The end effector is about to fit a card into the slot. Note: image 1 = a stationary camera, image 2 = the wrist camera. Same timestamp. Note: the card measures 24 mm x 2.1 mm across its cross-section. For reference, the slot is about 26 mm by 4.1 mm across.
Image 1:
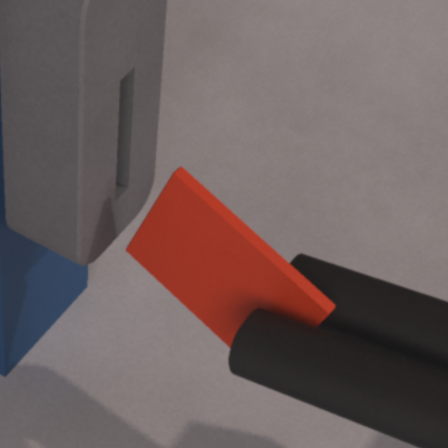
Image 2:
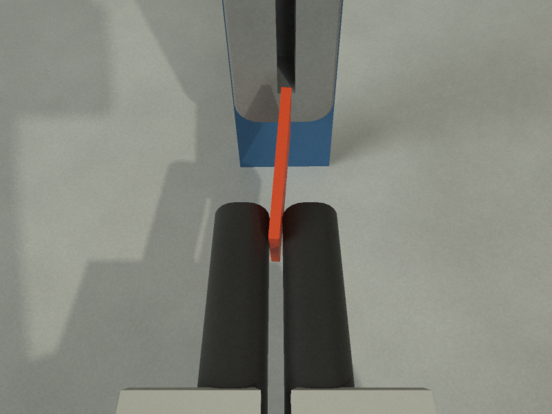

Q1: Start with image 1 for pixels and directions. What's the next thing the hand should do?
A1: Tilt the card's tail end 17 degrees toward the top of the picture and 11 degrees to the near side, pivoting on its leading end. Move the card 8.7 mm toward the top of the picture and 9.6 mm to the near side. Then push it straight in.
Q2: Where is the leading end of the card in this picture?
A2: [151, 209]
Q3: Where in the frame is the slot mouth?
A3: [124, 136]
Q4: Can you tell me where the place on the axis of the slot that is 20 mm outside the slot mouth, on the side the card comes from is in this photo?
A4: [234, 188]
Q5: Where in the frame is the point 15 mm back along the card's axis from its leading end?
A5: [219, 272]
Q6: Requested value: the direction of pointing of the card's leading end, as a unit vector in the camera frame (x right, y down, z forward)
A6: [-0.72, -0.66, 0.21]
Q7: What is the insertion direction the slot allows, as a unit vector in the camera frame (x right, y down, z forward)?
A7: [-0.82, -0.40, 0.41]
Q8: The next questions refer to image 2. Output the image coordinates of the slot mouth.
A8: [286, 48]
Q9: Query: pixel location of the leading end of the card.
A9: [286, 111]
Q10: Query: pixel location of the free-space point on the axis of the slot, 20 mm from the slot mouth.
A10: [287, 117]
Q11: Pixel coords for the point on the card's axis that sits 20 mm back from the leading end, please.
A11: [279, 196]
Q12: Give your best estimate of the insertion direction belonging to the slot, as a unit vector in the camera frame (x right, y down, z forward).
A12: [0.00, -0.82, 0.58]
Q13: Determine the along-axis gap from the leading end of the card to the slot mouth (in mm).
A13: 5.9
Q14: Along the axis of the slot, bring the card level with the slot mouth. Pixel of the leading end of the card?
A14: [286, 93]
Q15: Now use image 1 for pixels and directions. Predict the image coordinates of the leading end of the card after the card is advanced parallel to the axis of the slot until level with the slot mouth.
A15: [121, 194]
